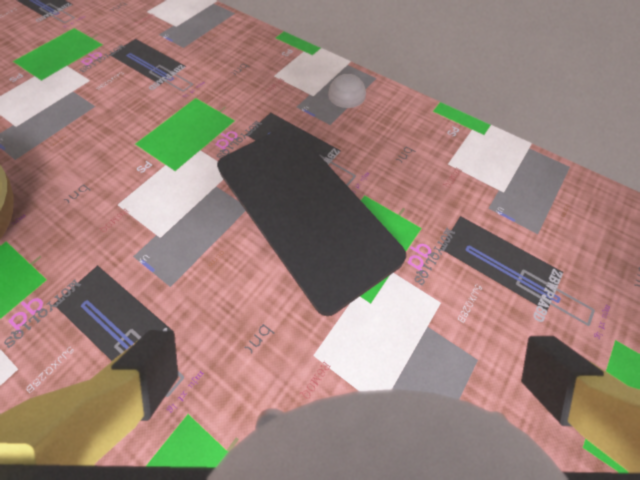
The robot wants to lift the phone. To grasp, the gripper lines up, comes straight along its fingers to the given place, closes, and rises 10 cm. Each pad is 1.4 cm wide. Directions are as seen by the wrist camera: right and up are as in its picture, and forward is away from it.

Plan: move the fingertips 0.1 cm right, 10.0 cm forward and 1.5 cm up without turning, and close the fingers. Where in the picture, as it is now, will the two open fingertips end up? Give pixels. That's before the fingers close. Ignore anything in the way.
[249, 274] and [425, 276]

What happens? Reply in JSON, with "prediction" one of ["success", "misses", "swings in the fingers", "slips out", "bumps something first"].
{"prediction": "slips out"}
